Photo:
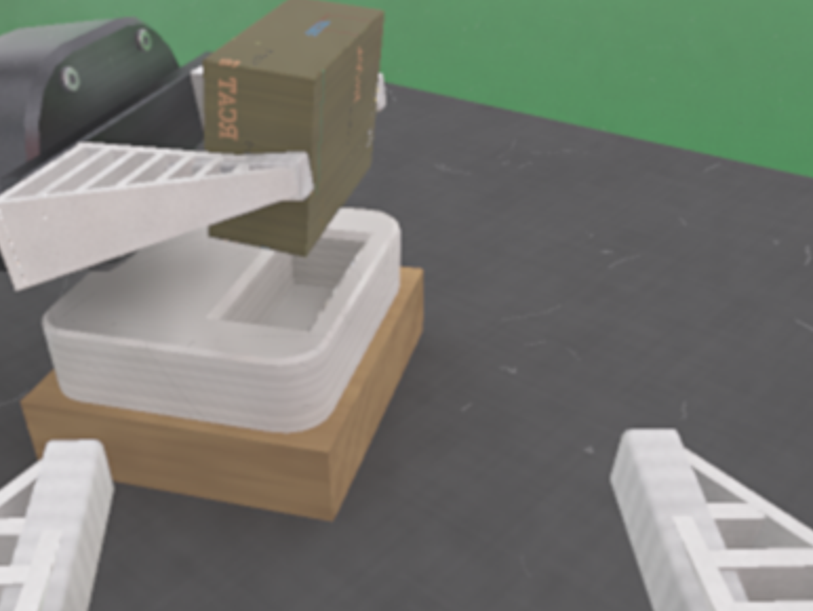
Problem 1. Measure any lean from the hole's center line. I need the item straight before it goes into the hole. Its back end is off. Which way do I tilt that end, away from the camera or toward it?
Away from the camera.

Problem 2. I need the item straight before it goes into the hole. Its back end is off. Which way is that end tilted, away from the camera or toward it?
Toward the camera.

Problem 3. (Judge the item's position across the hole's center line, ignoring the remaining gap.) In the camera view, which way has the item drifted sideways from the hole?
To the right

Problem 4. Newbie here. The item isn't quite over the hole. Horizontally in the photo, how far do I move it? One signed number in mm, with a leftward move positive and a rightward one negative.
+1.4 mm

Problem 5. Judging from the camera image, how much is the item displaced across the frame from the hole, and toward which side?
1.4 mm toward the right

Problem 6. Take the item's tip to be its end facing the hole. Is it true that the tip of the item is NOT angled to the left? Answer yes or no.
no

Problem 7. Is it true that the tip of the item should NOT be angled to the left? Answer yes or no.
yes

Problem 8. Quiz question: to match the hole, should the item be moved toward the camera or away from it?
Away from it

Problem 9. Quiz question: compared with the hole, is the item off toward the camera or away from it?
Toward it
